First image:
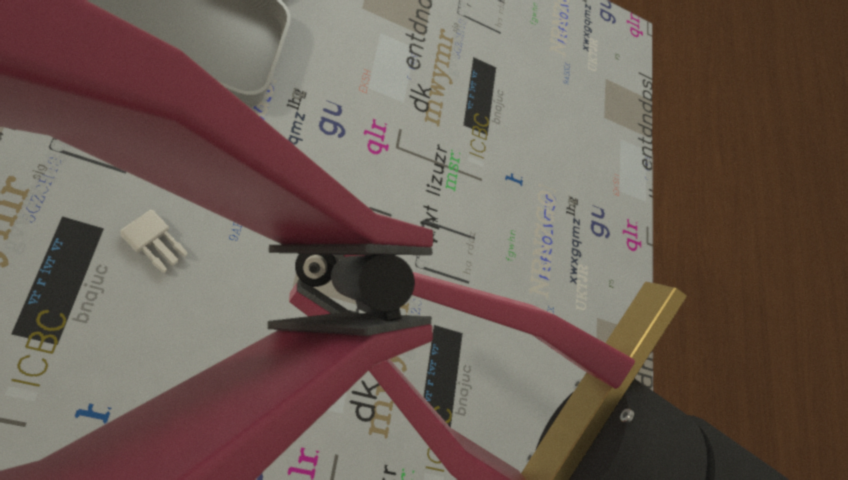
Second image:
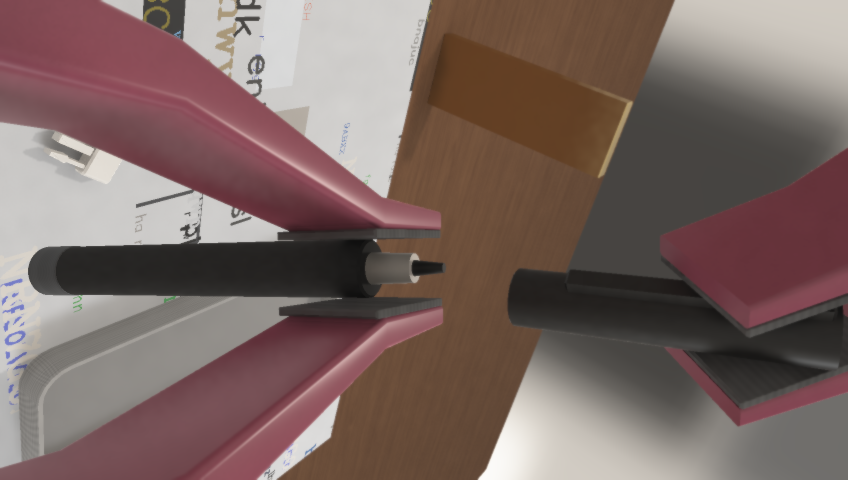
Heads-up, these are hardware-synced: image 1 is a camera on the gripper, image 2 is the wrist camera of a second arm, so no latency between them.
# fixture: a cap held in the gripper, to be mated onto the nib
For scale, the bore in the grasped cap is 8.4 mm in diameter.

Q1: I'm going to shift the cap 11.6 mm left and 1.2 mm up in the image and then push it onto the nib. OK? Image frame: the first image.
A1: No. Tilt the cap's rear end 6.9° left and 2.2° down in the image, pivoting on its leading end. Then make that move, and slide it straight on.
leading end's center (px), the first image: [351, 276]
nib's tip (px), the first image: [313, 269]
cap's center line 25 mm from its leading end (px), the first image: [364, 278]
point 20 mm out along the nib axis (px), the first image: [309, 272]
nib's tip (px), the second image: [444, 267]
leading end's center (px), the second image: [516, 296]
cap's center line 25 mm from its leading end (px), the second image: [646, 312]
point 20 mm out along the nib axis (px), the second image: [531, 267]
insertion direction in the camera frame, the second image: [-0.93, 0.02, 0.38]
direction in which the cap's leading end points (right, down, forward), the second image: [-0.89, -0.08, 0.44]
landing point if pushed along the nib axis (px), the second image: [427, 295]
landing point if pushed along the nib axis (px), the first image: [350, 272]
